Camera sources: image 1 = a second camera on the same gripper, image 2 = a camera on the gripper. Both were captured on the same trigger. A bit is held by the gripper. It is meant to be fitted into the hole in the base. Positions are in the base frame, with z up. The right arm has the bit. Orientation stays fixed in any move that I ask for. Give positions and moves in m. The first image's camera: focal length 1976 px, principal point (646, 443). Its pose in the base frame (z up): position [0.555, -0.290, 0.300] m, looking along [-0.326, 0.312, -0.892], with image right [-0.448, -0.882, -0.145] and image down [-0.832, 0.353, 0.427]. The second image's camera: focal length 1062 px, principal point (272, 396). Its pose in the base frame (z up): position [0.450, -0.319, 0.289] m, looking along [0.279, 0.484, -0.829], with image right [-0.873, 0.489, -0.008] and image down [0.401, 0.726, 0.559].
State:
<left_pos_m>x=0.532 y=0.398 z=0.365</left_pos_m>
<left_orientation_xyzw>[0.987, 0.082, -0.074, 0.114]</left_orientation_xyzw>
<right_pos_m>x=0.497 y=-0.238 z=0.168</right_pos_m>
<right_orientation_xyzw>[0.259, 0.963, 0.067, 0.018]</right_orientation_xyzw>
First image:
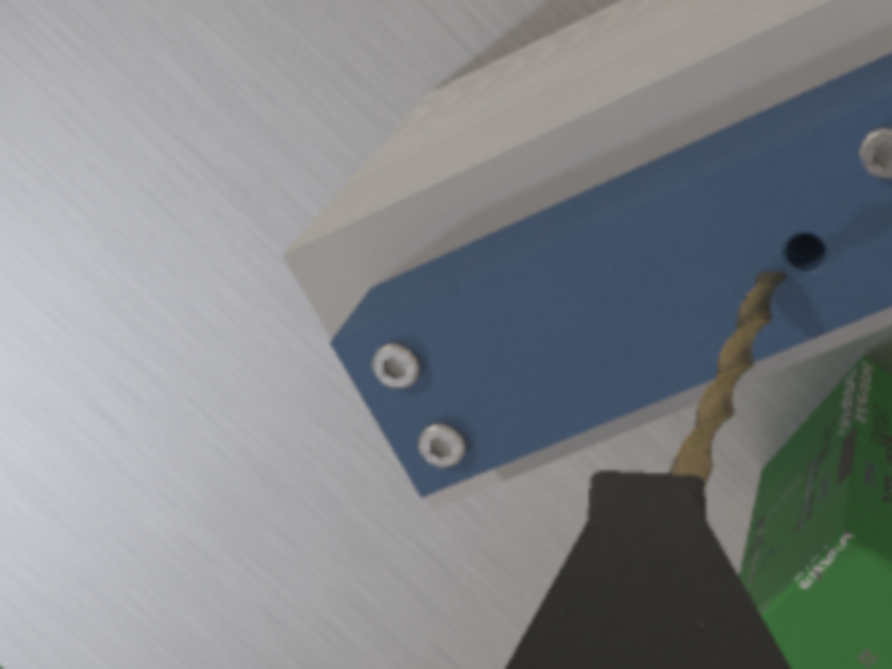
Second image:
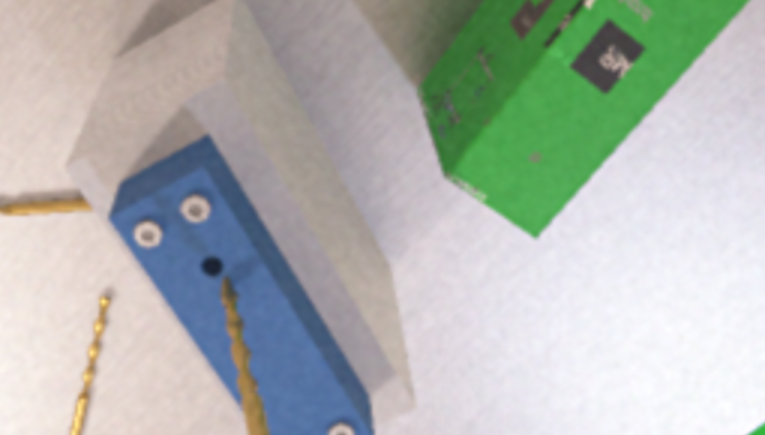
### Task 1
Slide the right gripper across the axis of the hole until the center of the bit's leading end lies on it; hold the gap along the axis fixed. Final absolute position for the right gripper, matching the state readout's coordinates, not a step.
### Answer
x=0.498 y=-0.242 z=0.168
